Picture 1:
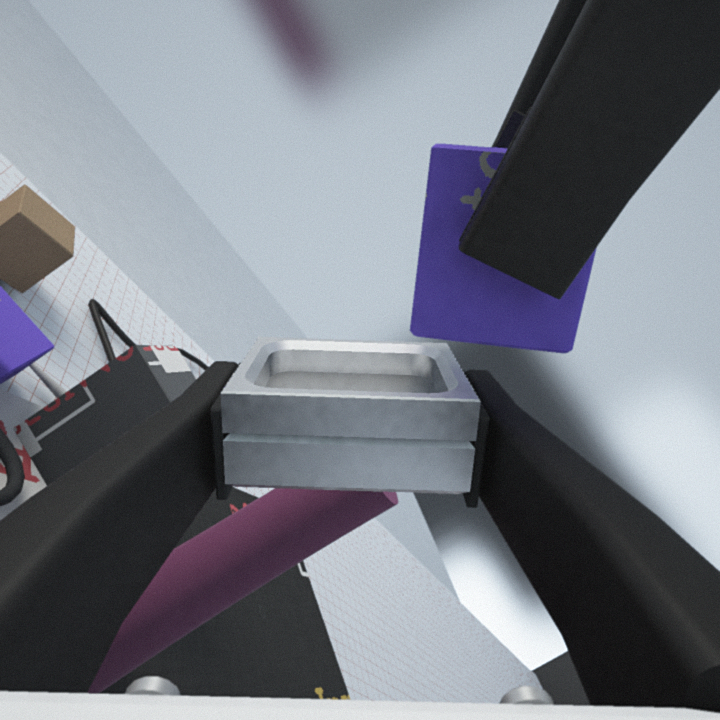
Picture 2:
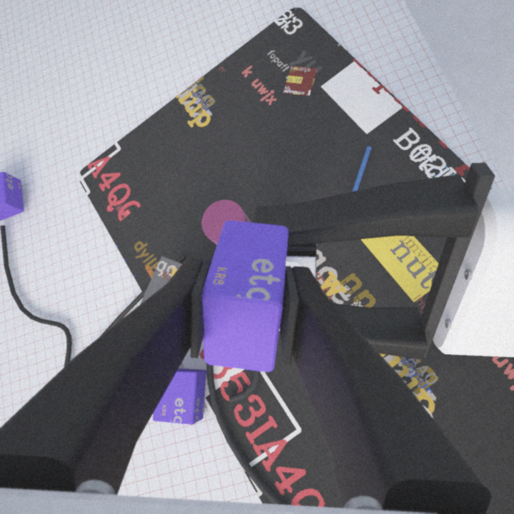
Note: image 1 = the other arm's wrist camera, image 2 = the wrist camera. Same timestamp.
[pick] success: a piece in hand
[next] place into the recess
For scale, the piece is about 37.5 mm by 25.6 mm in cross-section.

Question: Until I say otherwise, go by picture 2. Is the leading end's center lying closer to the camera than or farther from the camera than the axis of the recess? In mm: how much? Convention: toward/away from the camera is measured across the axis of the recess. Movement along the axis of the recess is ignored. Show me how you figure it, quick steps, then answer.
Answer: Picture 2: leading end at [254, 258], recess at [271, 297]
Picture 1: leading end at [484, 330], recess at [352, 363]
Let g be the gap along the axis, d the offset away from picture 2's camera, and s the offset to the right in picture 2
s ≈ -11.0 mm
In picture 2 it looks -14.8 mm out along the axis: 0.75 g + 0.66 d + 0.03 s = -14.8
In picture 1 it looks 33.2 mm across the axis (right is positive): -0.98 d - 0.2 s = 33.2
Solving: g = 8.5 mm, d = -31.6 mm
Final answer: 31.6 mm closer

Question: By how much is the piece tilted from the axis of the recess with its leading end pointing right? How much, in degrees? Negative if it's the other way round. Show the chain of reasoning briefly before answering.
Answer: Leading end at [254, 258]
30 mm back along its center line: [244, 311]
If it were straight, that would be at [241, 313]
The difference has a component of 2.5 px right
At about 2.76 px/mm, that's 2.5 / 2.76 = 0.9 mm
Its rear end leans asin(0.9 / 30) = 2° that way, so its leading end points left
Final answer: -2

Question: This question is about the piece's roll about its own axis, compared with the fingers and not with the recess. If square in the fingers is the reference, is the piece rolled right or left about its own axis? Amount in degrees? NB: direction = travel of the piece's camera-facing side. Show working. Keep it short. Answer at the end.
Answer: Across its leading end, its midline runs from [226, 255] to [282, 261]
Square in the fingers, that would run from [226, 255] to [282, 262]
So it's rolled about 1° left
Final answer: 1° left

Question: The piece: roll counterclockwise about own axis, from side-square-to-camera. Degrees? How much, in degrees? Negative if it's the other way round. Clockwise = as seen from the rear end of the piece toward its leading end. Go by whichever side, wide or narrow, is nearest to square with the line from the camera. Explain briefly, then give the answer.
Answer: Across its leading end, its midline runs from [226, 255] to [282, 261]
Square to the camera, that would run from [226, 253] to [281, 263]
So it's rolled about 5° counterclockwise
Final answer: 5

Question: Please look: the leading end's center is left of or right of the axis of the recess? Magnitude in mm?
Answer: 11.0 mm left

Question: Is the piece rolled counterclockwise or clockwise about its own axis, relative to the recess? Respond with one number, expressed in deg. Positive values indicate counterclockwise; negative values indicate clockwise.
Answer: -8

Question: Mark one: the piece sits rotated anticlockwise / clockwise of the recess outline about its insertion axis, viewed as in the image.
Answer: clockwise

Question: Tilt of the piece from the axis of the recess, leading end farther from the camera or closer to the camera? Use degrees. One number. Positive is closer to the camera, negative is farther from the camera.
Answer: -3

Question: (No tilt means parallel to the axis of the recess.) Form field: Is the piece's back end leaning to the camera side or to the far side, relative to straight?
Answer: The back end leans 3° to the camera side.
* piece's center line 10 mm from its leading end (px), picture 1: [491, 291]
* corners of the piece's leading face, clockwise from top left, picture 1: [415, 310], [547, 325], [569, 354], [412, 336]
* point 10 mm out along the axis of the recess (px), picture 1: [353, 324]
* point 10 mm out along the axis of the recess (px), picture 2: [268, 312]
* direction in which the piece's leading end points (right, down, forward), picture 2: [0.11, -0.63, 0.77]
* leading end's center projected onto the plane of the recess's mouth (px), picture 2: [257, 245]
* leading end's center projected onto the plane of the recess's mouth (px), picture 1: [481, 362]

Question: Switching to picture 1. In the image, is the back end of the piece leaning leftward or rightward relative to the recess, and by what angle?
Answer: Rightward, 3°

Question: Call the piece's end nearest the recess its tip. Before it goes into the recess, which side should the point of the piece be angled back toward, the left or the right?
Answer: It should be angled back toward the right.
